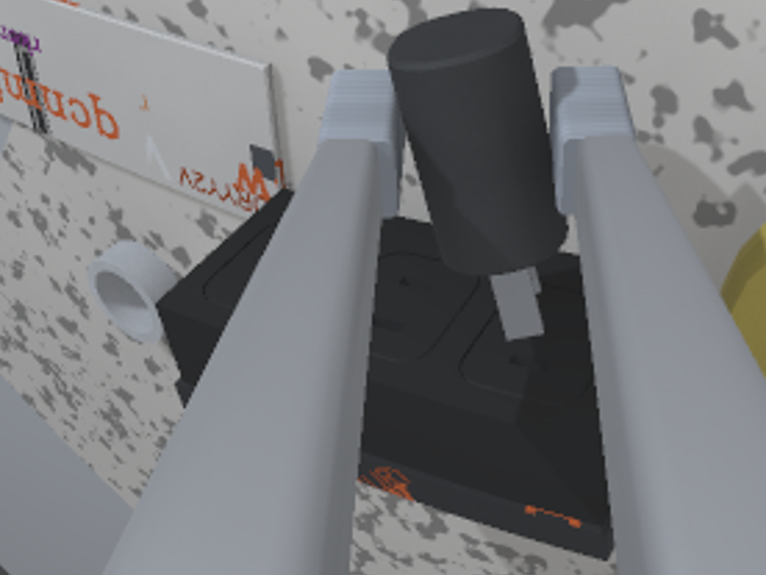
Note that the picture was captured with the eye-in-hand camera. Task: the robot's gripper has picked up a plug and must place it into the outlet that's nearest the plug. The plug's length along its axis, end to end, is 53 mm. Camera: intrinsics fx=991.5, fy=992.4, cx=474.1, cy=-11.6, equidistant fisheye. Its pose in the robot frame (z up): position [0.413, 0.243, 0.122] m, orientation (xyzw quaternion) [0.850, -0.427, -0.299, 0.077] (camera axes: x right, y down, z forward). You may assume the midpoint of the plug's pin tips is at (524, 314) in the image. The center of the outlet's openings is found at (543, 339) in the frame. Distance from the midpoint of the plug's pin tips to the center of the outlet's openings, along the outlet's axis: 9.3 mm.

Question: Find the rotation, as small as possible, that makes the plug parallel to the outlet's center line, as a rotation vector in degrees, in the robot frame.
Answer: [2, -2, -10]

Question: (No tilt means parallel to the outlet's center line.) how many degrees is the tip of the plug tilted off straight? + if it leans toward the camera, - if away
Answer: +6.8°

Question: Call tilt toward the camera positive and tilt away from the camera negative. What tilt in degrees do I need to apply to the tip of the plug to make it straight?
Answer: -6.8°

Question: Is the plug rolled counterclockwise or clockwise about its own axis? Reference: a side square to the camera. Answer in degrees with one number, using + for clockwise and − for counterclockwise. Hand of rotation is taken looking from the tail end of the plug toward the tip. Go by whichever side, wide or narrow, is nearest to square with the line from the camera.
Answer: 6.5

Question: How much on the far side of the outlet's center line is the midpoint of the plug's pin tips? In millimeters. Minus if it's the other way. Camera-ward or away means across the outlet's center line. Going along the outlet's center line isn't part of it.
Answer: -3.0

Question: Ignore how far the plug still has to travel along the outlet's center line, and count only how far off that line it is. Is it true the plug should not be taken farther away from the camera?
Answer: No

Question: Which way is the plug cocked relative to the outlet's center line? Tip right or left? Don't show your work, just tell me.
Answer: Right

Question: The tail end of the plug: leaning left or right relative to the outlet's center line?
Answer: Left

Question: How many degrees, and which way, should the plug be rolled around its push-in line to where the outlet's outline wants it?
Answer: 26.6° clockwise.

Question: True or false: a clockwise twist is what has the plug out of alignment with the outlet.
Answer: False

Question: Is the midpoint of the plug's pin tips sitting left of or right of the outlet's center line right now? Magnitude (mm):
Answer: Left, 3.0 mm

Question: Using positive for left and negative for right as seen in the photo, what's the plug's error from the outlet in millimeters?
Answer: +3.0 mm

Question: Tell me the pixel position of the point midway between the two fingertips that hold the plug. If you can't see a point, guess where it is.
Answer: (476, 106)

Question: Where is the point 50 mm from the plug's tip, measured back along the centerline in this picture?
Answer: (458, 50)

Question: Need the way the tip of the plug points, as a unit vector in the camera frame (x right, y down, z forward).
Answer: [0.22, 0.94, 0.27]

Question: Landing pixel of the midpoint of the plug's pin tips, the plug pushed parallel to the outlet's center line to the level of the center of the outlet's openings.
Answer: (528, 352)

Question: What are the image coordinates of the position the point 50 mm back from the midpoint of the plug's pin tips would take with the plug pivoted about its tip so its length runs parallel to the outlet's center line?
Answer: (500, 59)
